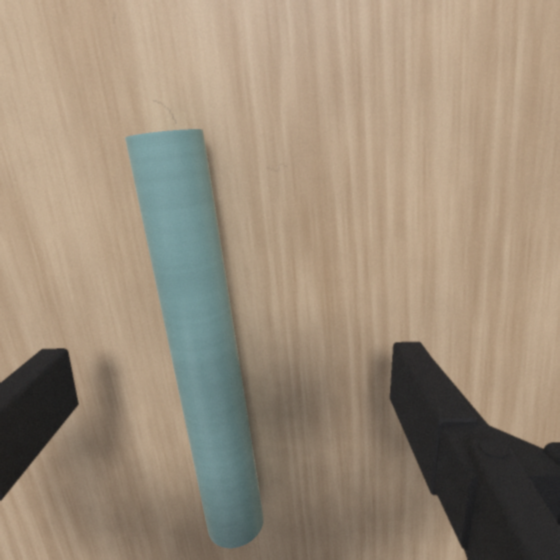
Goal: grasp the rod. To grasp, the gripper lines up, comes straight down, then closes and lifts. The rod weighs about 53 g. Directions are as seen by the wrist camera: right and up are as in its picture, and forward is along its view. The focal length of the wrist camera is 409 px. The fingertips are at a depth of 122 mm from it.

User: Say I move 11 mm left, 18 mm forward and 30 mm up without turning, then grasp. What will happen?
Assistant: It's held firmly, and lifts cleanly.
